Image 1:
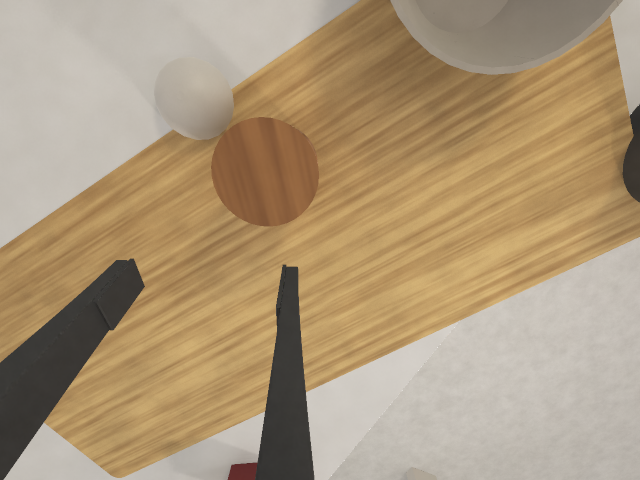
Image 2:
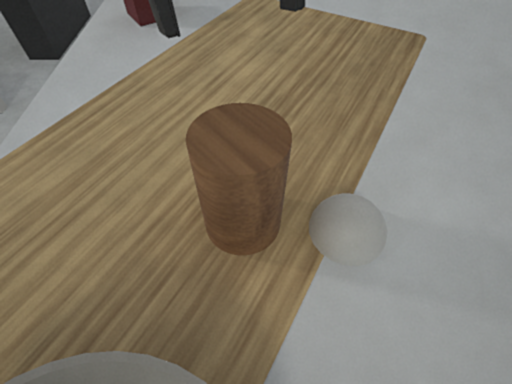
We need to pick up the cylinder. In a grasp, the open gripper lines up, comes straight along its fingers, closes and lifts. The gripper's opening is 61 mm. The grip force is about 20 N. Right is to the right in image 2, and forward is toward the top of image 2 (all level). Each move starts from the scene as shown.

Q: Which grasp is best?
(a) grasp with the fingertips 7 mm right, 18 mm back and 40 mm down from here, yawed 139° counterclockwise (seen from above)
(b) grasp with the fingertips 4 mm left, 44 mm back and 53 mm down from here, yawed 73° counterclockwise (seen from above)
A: (b)

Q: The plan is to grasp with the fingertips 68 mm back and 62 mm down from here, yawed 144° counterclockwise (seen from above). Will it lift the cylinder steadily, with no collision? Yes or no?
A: No

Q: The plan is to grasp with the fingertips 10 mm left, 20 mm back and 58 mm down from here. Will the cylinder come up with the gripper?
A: No
